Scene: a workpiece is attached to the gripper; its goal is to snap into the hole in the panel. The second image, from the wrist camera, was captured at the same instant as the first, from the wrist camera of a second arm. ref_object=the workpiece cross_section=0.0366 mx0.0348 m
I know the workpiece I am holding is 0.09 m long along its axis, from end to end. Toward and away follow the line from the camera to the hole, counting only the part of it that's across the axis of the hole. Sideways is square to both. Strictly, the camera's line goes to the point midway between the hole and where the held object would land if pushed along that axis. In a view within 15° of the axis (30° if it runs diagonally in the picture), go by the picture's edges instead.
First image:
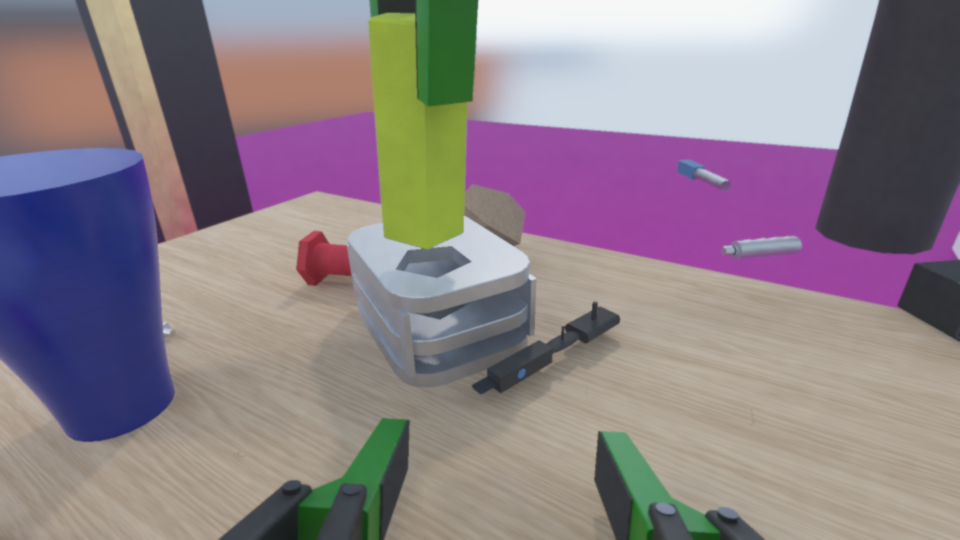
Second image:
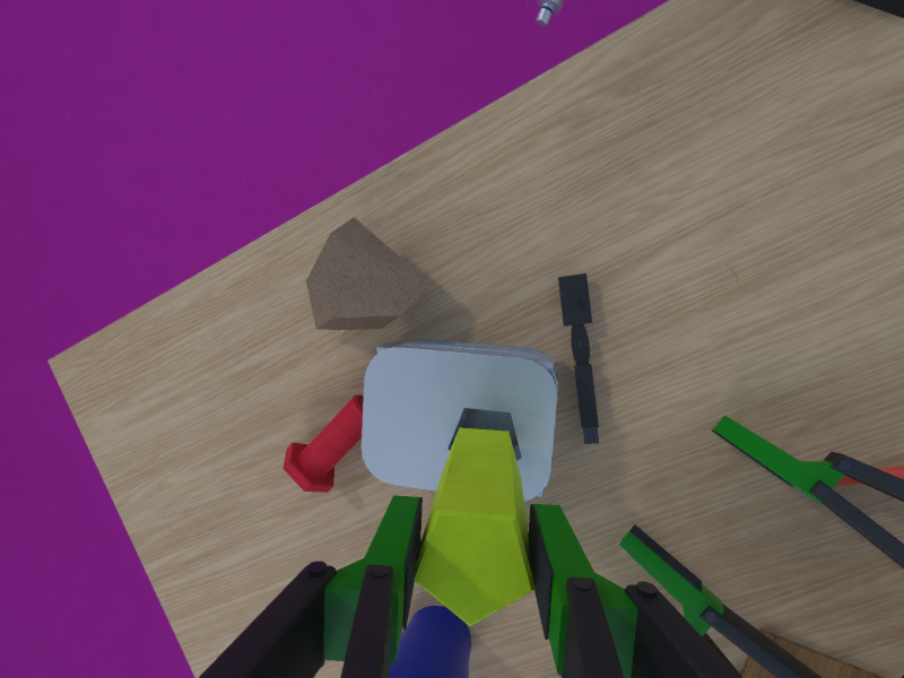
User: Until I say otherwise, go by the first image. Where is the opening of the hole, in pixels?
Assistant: (432, 260)
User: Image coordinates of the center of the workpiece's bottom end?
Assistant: (423, 231)
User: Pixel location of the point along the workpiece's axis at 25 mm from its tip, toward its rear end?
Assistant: (421, 181)
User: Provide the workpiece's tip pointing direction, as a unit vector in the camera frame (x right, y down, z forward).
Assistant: [-0.04, 0.85, 0.53]
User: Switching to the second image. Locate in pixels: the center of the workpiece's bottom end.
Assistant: (482, 461)
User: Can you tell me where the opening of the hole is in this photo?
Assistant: (485, 441)
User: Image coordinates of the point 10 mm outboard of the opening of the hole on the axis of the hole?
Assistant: (482, 447)
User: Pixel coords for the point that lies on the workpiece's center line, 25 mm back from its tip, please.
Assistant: (480, 481)
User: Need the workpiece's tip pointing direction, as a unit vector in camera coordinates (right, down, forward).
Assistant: [0.09, -0.09, 0.99]
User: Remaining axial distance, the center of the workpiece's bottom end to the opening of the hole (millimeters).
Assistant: 17 mm
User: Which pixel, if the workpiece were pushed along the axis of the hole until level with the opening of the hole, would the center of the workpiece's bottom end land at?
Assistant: (487, 450)
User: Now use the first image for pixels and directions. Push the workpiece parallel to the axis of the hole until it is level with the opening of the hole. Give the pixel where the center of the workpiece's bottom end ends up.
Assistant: (425, 263)
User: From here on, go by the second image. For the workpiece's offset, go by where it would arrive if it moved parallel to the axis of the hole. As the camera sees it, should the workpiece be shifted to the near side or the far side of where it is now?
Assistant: the near side
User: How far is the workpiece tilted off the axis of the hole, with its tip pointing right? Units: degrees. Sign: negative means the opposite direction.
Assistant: -6.3
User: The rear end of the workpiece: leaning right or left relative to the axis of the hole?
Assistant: Right
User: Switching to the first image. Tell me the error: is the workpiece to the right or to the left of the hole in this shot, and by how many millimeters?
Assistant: To the left, 4 millimeters
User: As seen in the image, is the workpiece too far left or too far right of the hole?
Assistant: Too far left
